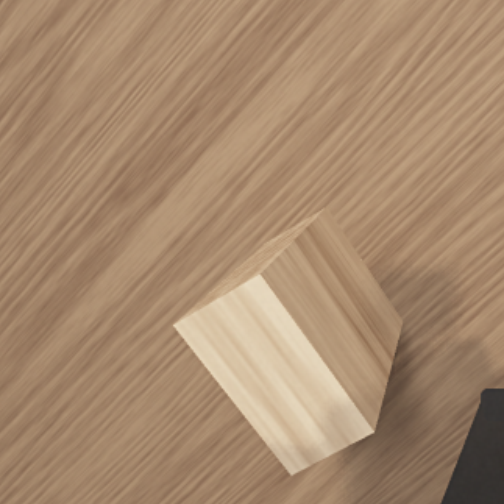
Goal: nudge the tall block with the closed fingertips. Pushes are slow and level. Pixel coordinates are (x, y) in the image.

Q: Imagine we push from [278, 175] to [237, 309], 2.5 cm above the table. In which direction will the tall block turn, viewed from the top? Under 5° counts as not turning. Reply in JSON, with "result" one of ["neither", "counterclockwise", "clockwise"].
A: {"result": "counterclockwise"}
